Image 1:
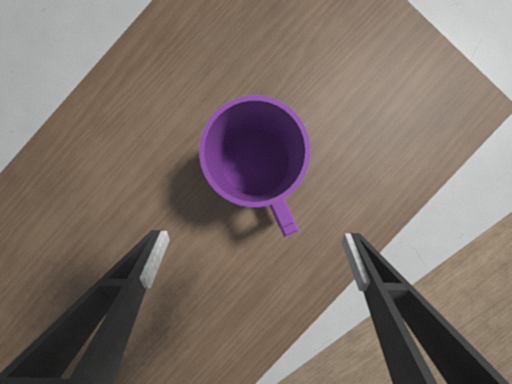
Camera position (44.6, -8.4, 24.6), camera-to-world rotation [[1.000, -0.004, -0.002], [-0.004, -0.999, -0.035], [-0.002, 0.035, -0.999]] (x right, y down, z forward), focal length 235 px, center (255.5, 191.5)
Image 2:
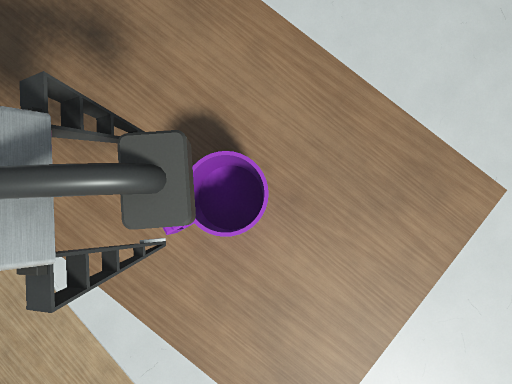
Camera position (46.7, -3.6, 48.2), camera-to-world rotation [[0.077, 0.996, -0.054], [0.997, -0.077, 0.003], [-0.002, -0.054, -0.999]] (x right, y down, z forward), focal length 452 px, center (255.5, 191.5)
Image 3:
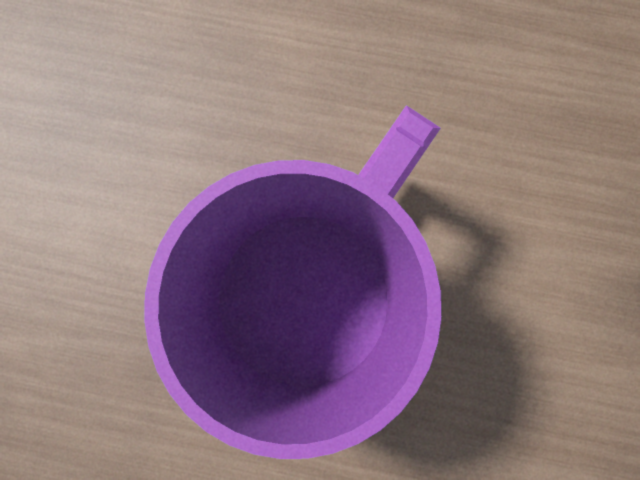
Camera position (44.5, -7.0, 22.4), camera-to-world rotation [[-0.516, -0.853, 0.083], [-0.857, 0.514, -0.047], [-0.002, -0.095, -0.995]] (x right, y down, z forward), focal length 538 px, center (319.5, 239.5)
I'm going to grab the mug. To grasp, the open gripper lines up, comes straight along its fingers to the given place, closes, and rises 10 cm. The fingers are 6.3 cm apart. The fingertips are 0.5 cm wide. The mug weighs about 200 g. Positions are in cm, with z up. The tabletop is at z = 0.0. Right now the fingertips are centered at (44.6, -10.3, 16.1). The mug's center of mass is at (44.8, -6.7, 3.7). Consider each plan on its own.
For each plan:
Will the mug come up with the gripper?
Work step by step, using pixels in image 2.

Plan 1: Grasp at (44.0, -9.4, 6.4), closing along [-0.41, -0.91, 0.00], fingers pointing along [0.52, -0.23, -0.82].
Open fingertips: (160, 180) and (224, 203)
Their height above the table: 6.4 cm
Way in: clear.
The fingers overlap it by 2.9 cm from their tips.
Width at the pads: 0.4 cm
Once gripped, the pads press on it about 10° from head-on.
Weight: about 200 g
Center of mass: (223, 199)
The pads can hold that.
Answer: Yes.

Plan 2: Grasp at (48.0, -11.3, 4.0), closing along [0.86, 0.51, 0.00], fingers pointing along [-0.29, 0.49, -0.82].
Open fingertips: (161, 209) and (197, 262)
Their height above the table: 4.0 cm
Way in: clear.
The fingers overlap it by 1.0 cm from their tips.
Width at the pads: 1.1 cm
Once gripped, the pads press on it head-on.
Weight: about 200 g
Center of mass: (223, 199)
The pads can hold that.
Answer: Yes.

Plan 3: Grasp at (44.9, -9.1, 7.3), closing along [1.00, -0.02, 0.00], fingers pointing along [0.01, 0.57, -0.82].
Open fingertips: (193, 166) and (196, 235)
Their height above the table: 7.3 cm
Way in: clear.
The fingers overlap it by 1.5 cm from their tips.
They meet a corner or a slope.
That's too steep for friction to hold.
Answer: No.
